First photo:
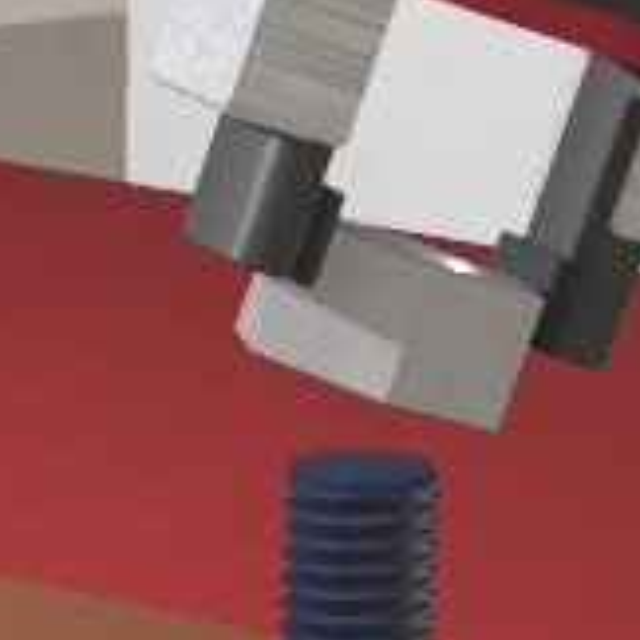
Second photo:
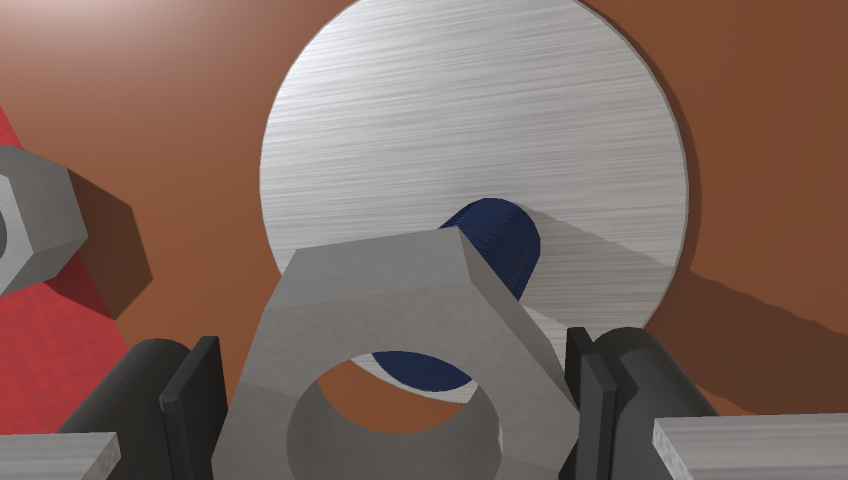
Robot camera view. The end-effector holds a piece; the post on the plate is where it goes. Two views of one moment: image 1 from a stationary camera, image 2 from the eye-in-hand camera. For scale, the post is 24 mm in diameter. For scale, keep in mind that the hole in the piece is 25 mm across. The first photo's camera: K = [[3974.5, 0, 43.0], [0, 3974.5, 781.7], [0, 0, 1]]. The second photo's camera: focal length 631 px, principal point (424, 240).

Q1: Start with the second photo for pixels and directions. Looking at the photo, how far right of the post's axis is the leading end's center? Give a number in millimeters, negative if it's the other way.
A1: 0.0

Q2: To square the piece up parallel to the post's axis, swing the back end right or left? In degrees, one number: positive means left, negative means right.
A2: 18.2

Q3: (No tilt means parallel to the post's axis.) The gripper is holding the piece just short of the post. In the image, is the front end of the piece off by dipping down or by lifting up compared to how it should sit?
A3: up

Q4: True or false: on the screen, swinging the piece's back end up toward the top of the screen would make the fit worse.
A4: False
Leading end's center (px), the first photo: (363, 379)
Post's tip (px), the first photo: (361, 465)
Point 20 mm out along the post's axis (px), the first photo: (366, 333)
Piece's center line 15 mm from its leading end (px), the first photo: (398, 283)
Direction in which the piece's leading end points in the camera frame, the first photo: [-0.32, 0.92, 0.22]
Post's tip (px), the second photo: (424, 329)
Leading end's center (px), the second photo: (398, 360)
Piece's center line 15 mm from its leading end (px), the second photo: (396, 420)
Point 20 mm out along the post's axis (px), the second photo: (381, 384)
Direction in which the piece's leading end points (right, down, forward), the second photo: [-0.02, -0.31, 0.95]
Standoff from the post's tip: 12.9 mm
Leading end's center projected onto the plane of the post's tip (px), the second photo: (424, 328)
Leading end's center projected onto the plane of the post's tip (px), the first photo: (361, 464)

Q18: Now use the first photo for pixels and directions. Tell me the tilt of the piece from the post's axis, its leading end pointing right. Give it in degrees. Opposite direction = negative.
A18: -17.6

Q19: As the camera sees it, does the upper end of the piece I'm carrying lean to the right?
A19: Yes
